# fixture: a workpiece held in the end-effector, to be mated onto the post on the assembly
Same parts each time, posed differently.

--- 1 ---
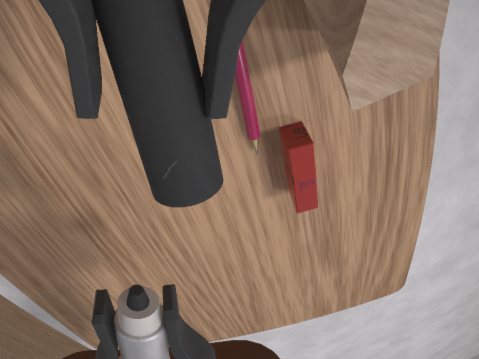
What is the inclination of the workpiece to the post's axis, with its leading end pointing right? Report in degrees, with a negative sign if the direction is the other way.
+12
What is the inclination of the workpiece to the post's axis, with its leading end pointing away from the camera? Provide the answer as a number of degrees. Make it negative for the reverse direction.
-3
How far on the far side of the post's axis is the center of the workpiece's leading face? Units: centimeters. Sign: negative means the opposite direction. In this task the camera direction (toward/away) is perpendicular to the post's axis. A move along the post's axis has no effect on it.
+0.63
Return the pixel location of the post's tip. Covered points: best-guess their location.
(136, 290)
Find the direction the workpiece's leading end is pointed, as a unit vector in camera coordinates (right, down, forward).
[0.26, 0.84, 0.48]

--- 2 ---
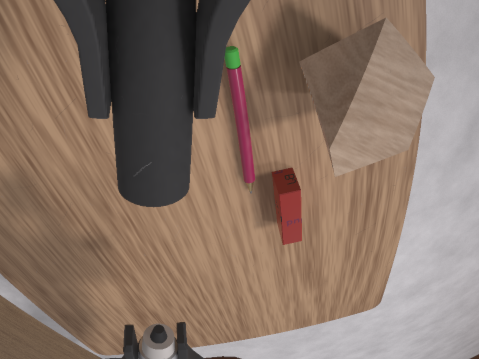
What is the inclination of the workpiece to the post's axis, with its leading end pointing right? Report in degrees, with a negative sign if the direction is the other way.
+1
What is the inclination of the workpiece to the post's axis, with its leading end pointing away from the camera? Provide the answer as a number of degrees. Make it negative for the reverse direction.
0
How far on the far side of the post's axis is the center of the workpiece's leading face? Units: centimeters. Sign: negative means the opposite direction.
-0.27
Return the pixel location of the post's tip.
(158, 329)
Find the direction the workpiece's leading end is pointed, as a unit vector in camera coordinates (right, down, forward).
[0.01, 0.84, 0.55]

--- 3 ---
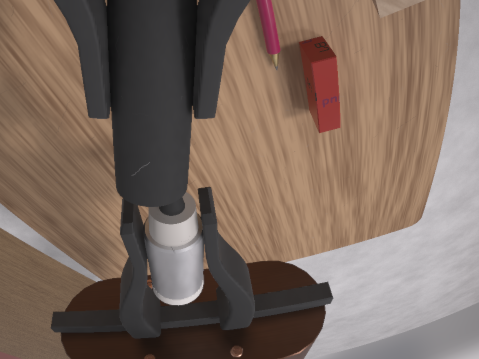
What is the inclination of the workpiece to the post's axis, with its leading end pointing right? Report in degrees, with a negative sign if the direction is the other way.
-6
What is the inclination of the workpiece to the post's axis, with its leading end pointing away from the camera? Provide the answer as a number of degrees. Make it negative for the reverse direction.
-8
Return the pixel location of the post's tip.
(170, 190)
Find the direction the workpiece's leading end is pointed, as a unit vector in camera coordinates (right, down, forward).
[0.00, 0.83, 0.55]

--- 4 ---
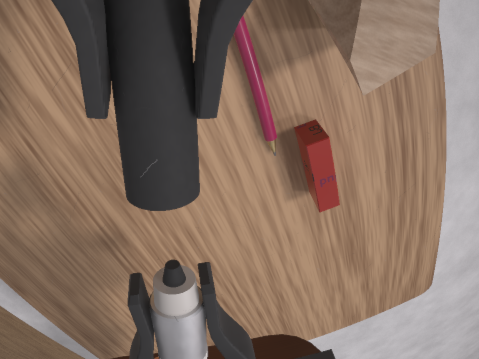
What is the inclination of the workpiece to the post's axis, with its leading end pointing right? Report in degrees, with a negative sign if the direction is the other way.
-2
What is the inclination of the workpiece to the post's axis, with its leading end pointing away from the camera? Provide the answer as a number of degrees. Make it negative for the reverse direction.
-3
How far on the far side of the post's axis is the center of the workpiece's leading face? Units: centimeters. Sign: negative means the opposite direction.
-0.19
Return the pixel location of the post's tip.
(172, 264)
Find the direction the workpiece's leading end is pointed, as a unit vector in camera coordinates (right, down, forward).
[0.09, 0.91, 0.41]
